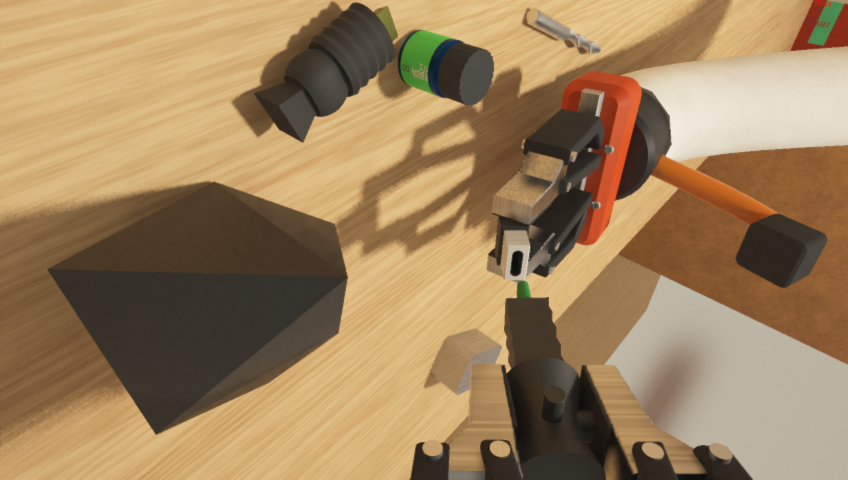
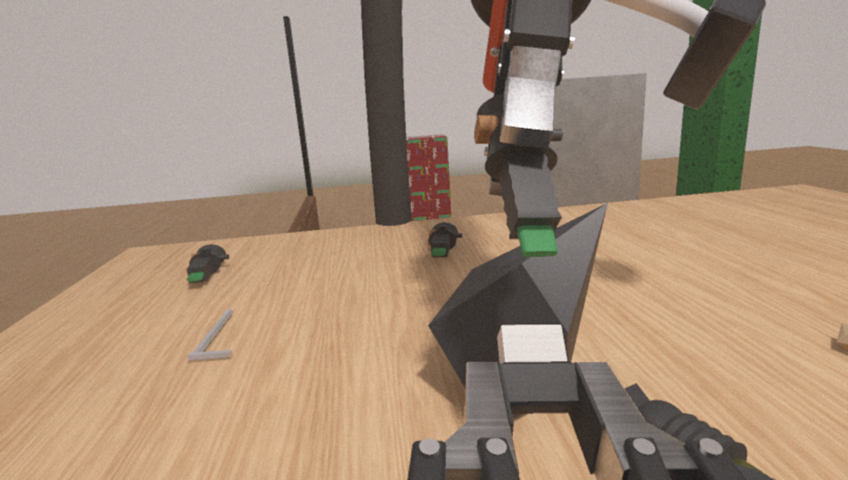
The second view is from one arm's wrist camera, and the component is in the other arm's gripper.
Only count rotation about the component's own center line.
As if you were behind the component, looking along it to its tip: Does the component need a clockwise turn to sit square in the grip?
Yes

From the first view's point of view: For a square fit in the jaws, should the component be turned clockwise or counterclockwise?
Clockwise
